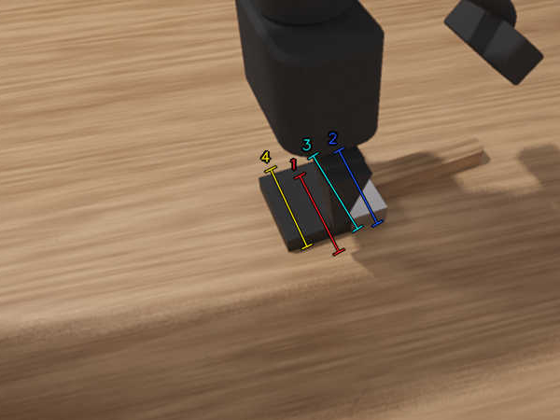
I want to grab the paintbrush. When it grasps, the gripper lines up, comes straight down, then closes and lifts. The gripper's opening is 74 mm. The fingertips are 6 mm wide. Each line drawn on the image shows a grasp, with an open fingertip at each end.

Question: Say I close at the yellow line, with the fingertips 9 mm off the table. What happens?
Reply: It's held firmly, and lifts cleanly.
